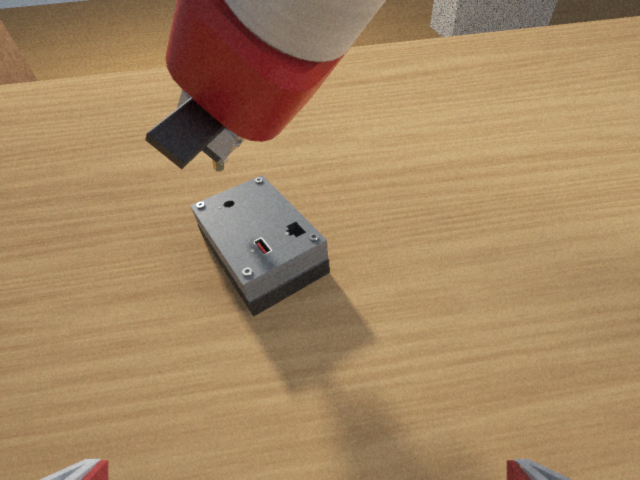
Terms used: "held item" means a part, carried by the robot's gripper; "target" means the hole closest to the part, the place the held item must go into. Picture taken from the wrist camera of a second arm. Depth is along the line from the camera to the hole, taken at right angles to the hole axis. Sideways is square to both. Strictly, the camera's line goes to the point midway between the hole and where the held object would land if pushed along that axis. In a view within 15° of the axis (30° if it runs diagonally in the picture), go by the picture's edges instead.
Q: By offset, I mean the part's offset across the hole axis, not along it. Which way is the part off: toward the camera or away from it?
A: Away from the camera, 2.6 mm.
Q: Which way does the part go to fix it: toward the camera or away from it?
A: Toward the camera, 2.6 mm.
